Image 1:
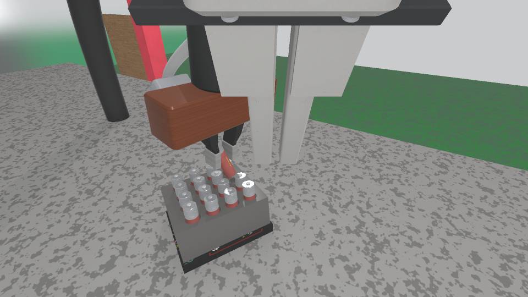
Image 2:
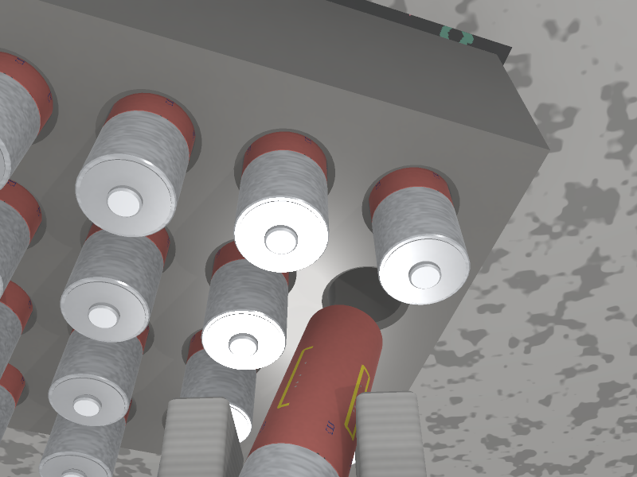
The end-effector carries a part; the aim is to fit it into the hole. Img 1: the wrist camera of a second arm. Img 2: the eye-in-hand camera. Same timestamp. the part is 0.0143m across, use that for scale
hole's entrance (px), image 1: [234, 179]
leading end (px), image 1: [231, 174]
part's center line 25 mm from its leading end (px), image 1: [222, 159]
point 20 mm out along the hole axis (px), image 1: [232, 166]
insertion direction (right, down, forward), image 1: [0.06, 0.89, 0.45]
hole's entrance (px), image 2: [365, 300]
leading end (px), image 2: [344, 337]
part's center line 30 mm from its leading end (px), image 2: [304, 451]
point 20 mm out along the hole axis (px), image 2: [373, 378]
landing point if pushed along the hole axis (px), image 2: [342, 301]
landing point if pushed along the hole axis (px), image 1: [232, 180]
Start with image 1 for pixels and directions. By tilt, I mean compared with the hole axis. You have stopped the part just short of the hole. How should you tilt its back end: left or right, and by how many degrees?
Right, 17°
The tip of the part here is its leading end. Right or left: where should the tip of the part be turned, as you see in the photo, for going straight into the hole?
left
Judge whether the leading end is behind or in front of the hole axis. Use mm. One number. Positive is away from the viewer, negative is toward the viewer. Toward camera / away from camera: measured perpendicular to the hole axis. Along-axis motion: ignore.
-2.8
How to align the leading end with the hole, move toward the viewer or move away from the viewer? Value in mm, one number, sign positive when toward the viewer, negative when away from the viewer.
-2.8
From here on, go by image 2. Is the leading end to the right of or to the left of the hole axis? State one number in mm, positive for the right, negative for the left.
-4.6
